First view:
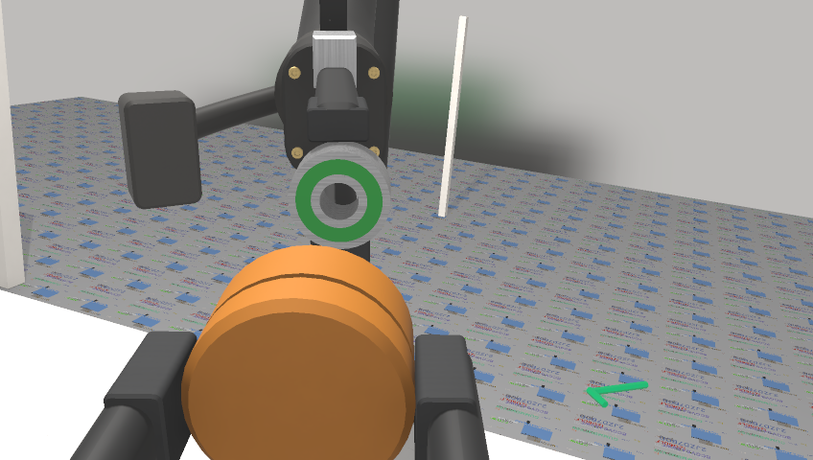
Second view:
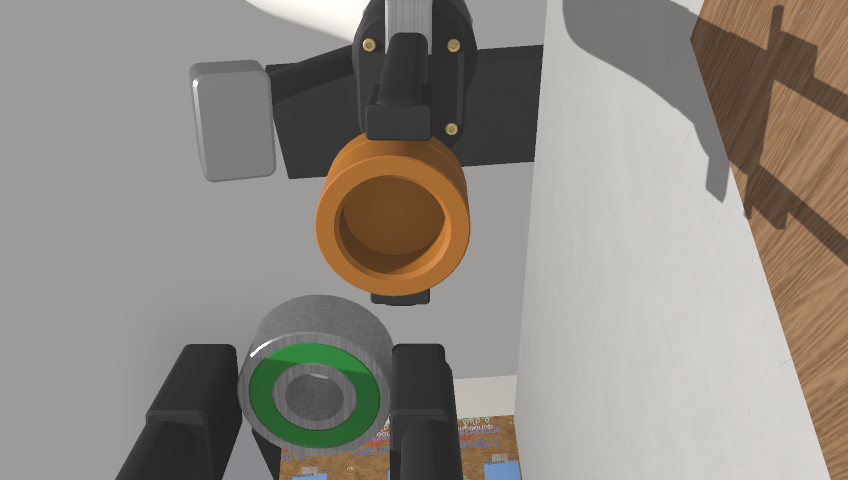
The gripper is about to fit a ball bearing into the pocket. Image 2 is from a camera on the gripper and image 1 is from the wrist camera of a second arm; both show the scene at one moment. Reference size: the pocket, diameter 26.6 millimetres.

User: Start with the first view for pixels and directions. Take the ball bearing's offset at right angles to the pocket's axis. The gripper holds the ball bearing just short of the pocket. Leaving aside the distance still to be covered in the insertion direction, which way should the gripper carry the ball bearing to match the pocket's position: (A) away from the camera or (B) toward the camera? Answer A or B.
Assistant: A

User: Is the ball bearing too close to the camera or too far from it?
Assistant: Too close

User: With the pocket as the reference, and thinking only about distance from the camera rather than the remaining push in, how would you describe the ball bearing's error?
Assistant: Closer to the camera than the target
